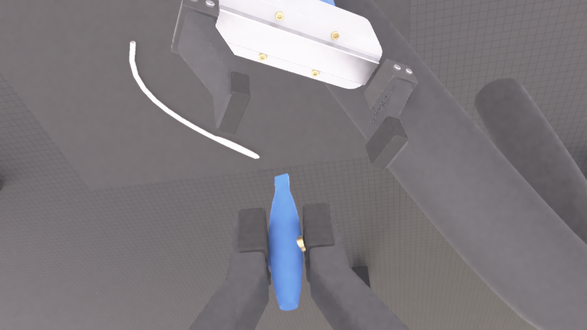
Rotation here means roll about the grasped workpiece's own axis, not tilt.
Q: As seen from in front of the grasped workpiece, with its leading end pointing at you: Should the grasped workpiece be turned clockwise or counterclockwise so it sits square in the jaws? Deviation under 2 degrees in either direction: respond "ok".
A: counterclockwise
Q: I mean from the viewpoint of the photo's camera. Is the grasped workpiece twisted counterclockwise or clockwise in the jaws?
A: counterclockwise
